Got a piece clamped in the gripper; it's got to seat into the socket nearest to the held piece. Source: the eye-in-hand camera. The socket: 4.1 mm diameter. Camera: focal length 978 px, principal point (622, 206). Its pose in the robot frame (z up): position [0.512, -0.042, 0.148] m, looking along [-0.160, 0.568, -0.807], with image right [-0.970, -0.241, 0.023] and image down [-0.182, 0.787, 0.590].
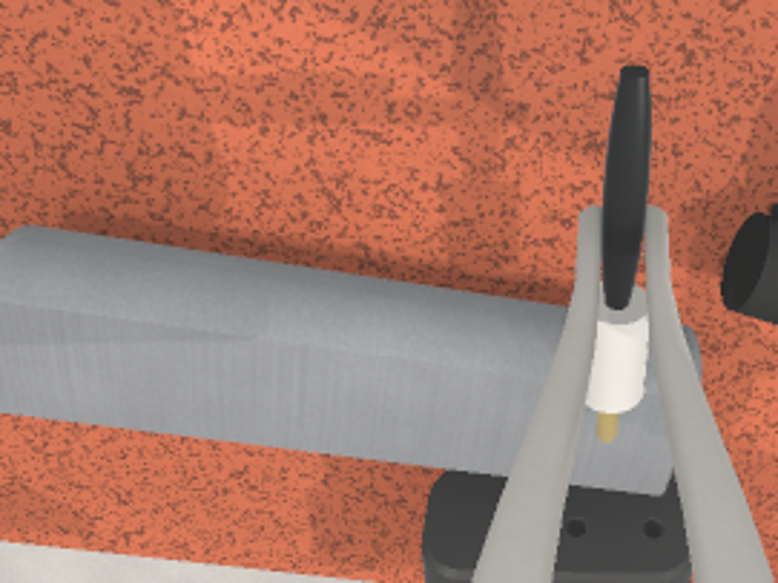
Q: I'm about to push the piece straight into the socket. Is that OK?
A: Not yet. Move the piece 4 mm left and 1 mm away from the camera. Then slide it straight in.

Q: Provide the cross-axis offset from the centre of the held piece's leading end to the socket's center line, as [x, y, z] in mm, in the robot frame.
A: [4.2, 0.8, -1.1]

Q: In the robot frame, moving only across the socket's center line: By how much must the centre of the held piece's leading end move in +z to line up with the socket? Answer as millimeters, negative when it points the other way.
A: -1

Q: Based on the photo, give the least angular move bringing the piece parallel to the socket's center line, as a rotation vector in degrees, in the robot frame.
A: [0, 0, 0]

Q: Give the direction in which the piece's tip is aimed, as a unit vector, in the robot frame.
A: [-0.18, 0.98, 0.00]

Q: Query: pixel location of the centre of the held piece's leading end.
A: (606, 437)

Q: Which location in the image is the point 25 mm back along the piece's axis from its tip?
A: (614, 333)

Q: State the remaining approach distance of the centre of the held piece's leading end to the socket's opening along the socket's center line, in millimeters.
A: 27 mm

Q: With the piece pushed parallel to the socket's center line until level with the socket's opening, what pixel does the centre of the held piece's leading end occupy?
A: (598, 532)

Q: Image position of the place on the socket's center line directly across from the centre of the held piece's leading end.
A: (582, 431)

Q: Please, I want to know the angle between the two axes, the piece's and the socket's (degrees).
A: 0°
